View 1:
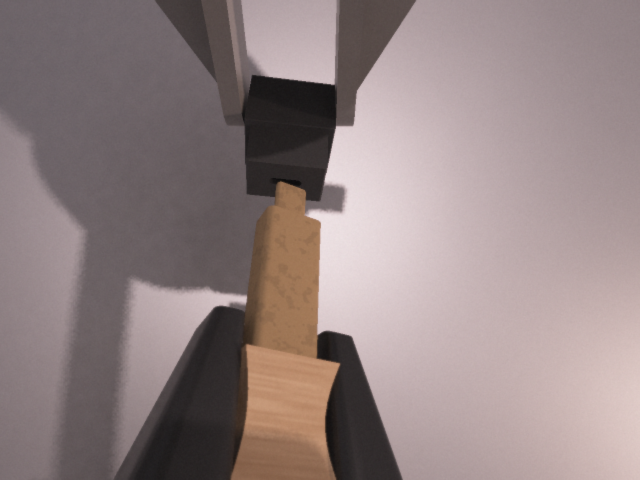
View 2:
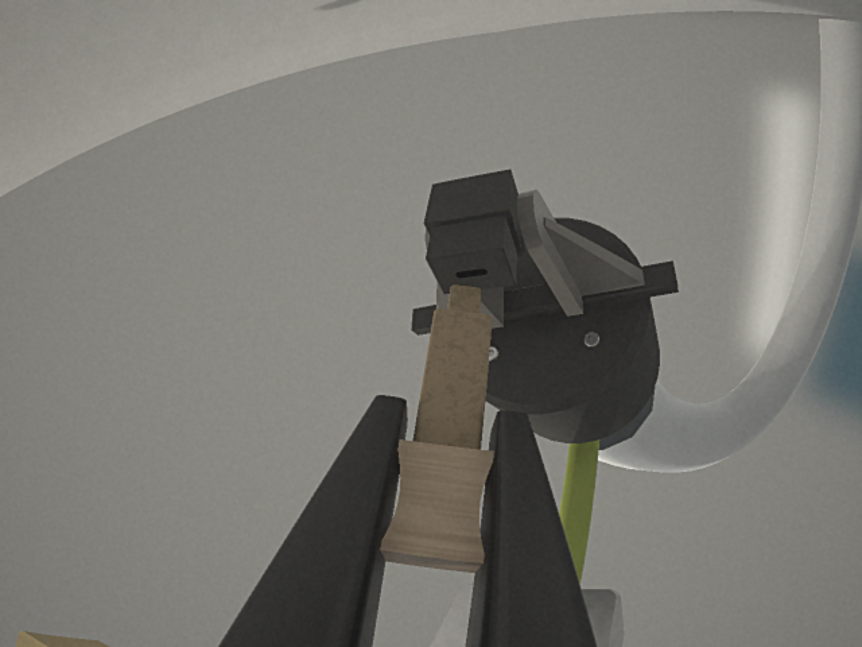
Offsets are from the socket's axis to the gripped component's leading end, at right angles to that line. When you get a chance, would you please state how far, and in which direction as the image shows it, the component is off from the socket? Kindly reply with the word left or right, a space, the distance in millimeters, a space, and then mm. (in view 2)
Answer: left 0.8 mm
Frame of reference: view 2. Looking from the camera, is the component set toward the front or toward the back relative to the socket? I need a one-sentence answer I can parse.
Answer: It is set toward the back.
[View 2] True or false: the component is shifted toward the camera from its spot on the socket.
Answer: False
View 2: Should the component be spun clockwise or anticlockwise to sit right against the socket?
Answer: anticlockwise
